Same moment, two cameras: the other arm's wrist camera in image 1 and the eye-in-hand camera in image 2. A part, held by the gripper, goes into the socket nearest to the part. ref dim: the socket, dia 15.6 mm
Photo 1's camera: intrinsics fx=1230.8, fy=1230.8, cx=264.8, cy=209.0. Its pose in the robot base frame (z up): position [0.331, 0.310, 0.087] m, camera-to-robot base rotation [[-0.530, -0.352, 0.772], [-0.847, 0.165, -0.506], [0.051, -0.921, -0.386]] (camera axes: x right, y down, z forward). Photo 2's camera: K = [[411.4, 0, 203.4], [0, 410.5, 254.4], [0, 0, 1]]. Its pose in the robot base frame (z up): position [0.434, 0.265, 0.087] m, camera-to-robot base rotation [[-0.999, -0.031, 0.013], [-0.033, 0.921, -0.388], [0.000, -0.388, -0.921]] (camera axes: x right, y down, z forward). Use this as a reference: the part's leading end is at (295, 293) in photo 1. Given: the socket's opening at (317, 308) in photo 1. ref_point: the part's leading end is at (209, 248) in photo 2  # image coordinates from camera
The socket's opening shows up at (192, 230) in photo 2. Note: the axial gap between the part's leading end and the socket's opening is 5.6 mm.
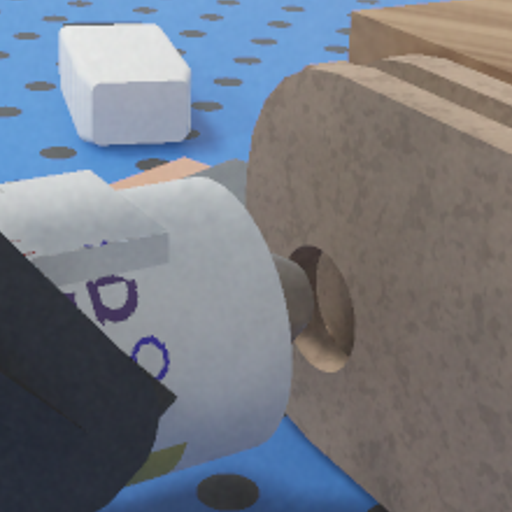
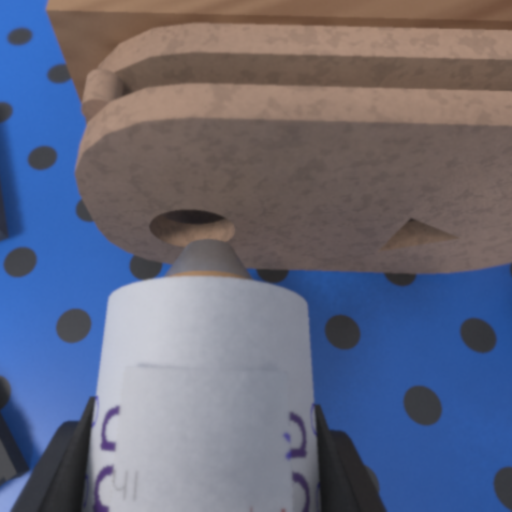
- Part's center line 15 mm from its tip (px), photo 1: (179, 321)
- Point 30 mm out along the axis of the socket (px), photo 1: (87, 366)
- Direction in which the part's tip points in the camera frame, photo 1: [0.85, -0.16, 0.51]
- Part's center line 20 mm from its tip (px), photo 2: (205, 373)
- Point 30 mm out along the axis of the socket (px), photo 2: (183, 405)
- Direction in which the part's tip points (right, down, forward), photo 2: [0.03, -0.92, 0.39]
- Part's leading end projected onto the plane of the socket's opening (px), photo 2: (210, 218)
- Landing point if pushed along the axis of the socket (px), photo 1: (335, 284)
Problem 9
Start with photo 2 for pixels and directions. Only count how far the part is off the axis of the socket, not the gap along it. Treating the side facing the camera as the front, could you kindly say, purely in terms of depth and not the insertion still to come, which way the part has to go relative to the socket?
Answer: Toward the back
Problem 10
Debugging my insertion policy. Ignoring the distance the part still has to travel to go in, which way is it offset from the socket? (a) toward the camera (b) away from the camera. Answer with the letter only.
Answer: a
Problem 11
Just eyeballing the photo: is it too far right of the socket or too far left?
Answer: It's too far right.
